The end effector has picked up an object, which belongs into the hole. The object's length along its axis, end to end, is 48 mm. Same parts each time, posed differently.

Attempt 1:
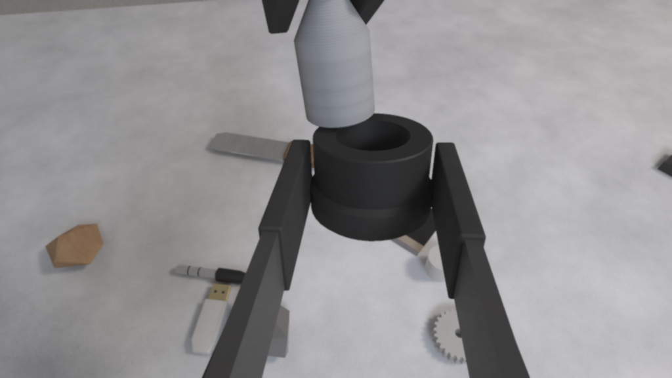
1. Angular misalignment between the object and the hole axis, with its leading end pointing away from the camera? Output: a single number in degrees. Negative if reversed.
2

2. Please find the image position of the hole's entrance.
(372, 134)

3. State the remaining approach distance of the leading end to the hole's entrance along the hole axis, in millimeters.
2 mm

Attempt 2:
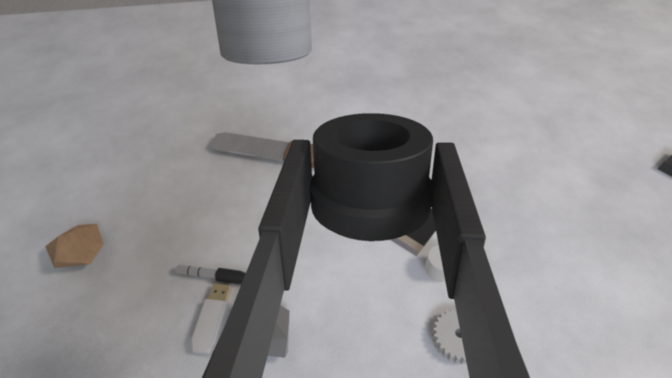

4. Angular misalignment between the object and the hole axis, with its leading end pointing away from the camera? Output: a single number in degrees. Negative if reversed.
0

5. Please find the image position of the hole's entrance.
(372, 134)

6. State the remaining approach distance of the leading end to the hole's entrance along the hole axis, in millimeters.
24 mm

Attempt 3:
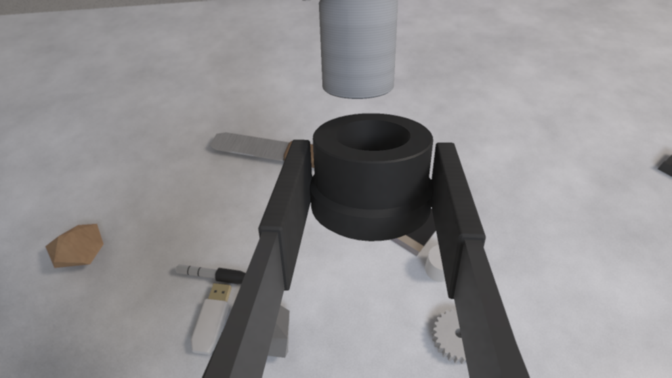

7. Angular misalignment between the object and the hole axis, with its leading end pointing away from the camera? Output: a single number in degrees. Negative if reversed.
1

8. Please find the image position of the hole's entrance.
(372, 134)

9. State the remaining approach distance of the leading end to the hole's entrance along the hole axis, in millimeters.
10 mm

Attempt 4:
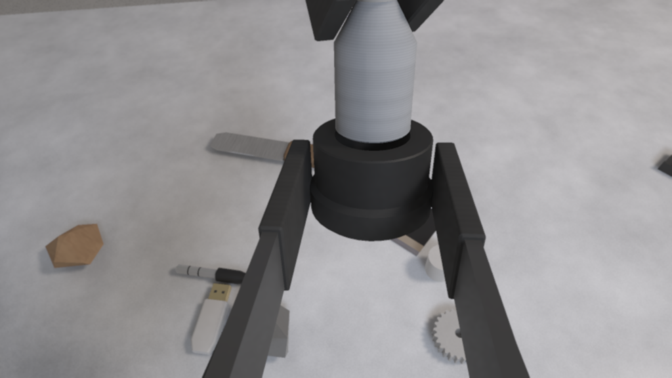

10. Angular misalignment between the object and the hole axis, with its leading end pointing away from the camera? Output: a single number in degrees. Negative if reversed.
0

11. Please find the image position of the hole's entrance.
(372, 134)

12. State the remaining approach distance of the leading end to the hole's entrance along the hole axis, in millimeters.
2 mm

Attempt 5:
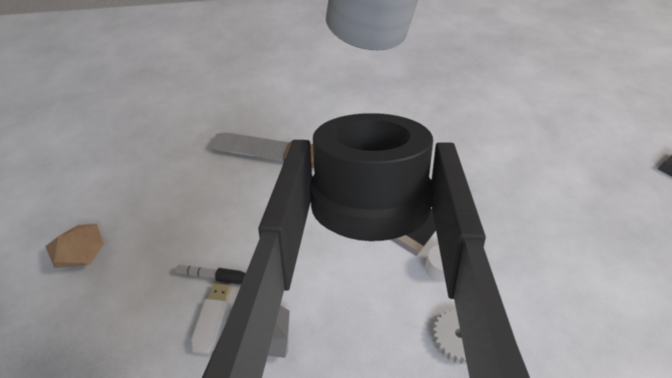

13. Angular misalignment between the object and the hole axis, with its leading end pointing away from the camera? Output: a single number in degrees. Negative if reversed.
21

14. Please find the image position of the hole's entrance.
(372, 134)

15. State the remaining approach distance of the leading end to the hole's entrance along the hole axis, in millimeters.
27 mm

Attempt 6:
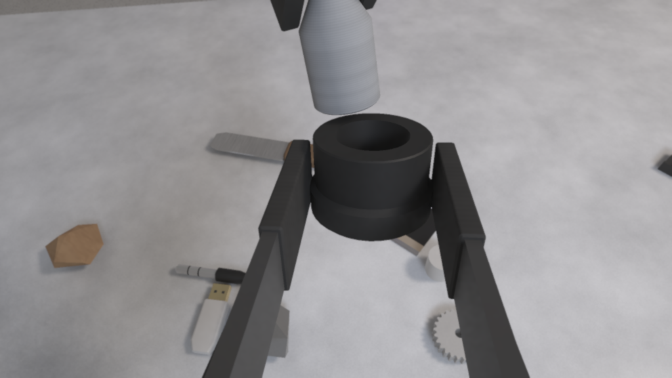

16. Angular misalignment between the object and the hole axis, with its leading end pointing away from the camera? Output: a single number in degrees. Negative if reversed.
4

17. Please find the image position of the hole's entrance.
(372, 134)

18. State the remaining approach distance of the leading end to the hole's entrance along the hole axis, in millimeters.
4 mm

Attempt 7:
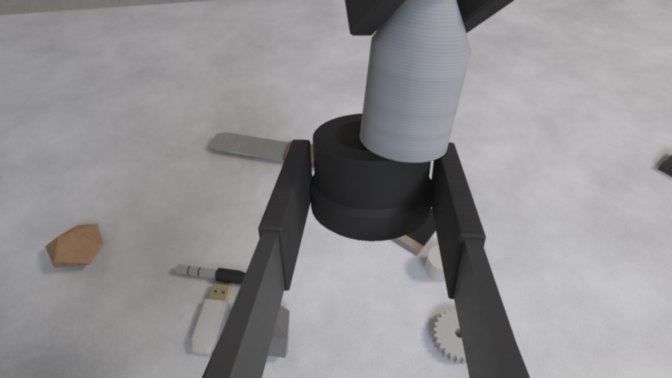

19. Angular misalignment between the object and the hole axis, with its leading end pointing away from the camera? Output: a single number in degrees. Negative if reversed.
1

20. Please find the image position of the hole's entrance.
(372, 134)

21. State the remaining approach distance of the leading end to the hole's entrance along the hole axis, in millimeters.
5 mm

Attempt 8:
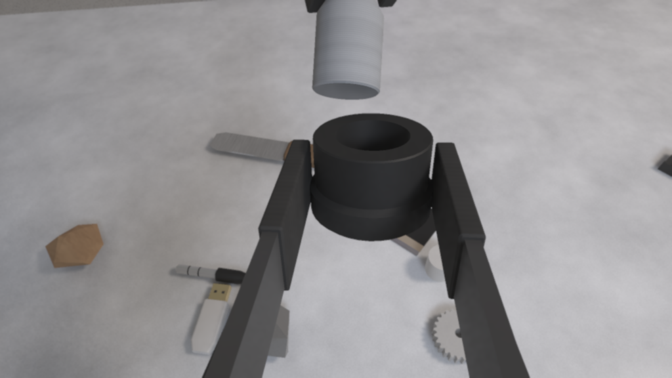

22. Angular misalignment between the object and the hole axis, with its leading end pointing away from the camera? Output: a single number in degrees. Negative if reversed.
-33

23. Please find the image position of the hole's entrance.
(372, 134)

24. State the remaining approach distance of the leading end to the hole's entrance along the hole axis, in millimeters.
7 mm
